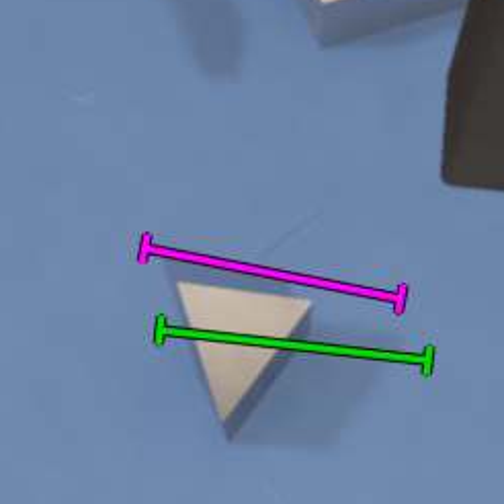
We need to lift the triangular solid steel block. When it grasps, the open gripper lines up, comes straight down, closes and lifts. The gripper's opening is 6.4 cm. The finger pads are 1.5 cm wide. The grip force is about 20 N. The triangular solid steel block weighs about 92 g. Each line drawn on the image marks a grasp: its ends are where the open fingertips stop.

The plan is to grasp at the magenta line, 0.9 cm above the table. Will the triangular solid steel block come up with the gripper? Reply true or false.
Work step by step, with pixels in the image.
Open fingertips: [144, 248] and [400, 298]
Way in: clear.
Between the pads: nothing. They close 0.3 cm to the side of it.
Answer: false
